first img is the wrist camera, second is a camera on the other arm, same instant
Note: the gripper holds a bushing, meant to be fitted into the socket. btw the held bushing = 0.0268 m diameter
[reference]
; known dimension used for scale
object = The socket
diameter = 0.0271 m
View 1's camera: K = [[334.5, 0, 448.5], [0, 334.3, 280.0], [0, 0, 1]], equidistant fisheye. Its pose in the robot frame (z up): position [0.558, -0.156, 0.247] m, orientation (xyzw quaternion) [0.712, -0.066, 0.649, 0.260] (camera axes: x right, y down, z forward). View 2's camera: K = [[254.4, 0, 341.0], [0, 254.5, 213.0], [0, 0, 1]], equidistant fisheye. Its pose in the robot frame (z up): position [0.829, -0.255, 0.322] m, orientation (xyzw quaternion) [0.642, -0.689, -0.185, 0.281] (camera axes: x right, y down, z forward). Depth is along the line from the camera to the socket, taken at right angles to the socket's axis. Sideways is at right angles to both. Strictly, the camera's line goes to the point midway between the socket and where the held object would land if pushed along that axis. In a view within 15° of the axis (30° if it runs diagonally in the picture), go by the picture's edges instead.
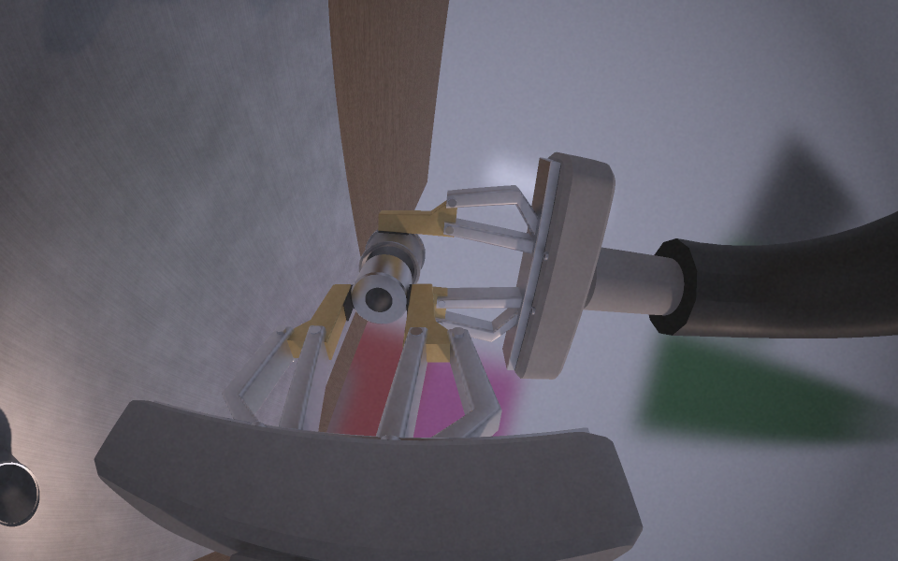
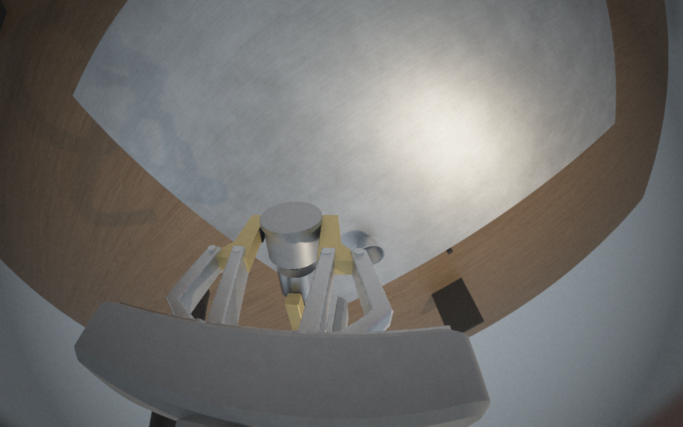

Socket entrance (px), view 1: (388, 271)
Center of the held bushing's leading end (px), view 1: (385, 279)
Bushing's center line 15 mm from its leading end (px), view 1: (381, 292)
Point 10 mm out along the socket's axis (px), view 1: (386, 279)
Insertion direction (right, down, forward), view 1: [-0.02, -0.43, 0.90]
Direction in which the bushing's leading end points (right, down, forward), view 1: [-0.02, -0.43, 0.90]
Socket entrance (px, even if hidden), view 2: (294, 252)
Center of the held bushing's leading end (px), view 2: (296, 264)
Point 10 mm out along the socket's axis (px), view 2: (296, 263)
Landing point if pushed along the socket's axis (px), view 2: (294, 251)
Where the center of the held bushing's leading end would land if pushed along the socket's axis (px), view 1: (388, 270)
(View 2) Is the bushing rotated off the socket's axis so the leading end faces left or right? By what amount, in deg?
0°
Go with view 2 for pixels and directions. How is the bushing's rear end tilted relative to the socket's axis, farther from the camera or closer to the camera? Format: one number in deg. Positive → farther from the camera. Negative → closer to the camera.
0
